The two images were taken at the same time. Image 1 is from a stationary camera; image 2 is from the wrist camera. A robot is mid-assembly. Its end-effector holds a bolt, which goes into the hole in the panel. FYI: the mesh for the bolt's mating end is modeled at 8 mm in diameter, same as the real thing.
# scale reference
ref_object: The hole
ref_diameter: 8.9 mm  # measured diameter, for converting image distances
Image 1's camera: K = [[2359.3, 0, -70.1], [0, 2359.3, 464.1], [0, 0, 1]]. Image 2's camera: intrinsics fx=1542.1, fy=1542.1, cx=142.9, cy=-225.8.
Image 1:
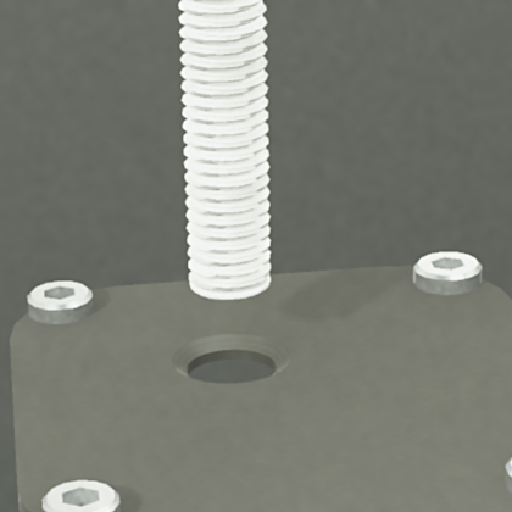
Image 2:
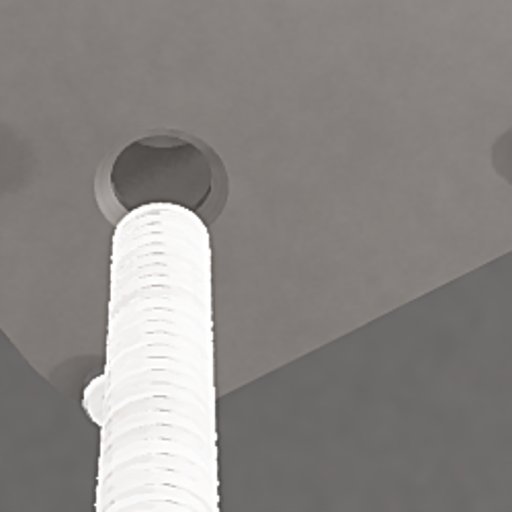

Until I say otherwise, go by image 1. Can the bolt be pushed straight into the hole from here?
Yes. It's lined up and straight, so push it straight in.
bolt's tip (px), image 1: [229, 284]
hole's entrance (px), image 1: [231, 358]
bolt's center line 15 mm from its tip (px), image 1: [226, 138]
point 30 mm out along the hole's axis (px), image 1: [222, 65]
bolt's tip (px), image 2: [161, 241]
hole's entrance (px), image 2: [161, 186]
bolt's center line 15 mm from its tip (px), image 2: [159, 369]
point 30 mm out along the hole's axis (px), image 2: [156, 444]
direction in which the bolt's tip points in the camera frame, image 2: [0.02, -0.33, 0.94]
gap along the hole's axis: 8 mm
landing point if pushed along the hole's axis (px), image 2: [162, 184]
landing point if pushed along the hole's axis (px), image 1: [232, 358]
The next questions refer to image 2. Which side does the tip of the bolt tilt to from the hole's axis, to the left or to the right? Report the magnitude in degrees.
0°
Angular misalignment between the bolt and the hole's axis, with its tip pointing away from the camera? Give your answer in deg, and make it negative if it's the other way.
0
